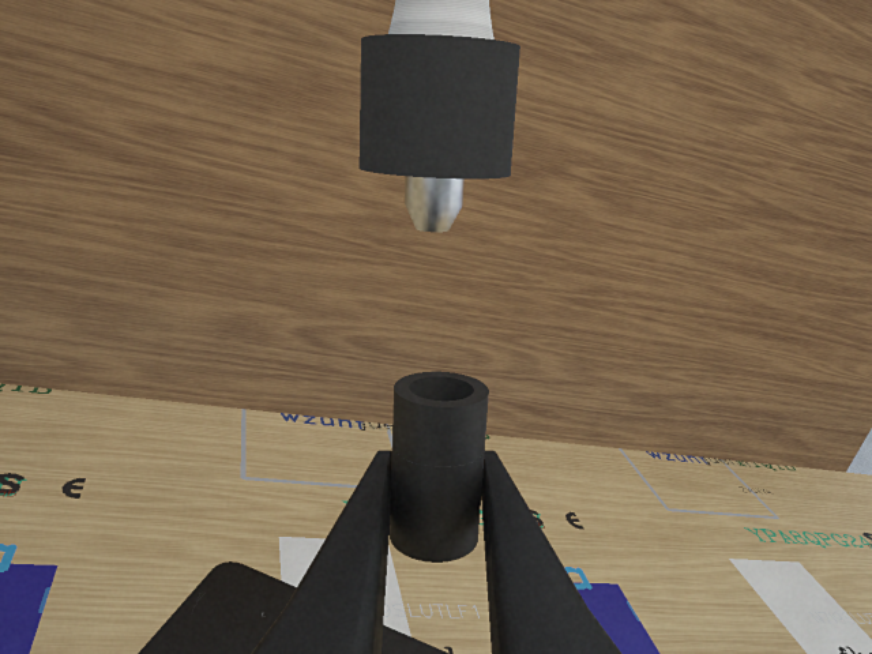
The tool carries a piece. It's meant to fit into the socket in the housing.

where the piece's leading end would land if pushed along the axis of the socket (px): (425, 375)
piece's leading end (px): (432, 229)
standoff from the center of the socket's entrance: 24.1 mm
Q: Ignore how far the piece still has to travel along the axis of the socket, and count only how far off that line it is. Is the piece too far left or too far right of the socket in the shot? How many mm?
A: Left, 2.6 mm
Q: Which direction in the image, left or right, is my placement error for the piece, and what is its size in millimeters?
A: Left, 2.6 mm
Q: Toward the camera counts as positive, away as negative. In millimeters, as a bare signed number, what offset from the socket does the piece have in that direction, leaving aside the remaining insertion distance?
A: -5.1
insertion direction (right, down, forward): [-0.05, 0.96, 0.29]
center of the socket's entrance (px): (441, 388)
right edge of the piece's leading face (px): (448, 230)
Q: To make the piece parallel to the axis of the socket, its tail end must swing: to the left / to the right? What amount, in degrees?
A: 0.0 degrees
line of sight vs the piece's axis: 81.0 degrees
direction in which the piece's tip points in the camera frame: [-0.05, 0.96, 0.29]
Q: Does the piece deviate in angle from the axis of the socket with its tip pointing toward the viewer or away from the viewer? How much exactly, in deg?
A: 0.0 degrees
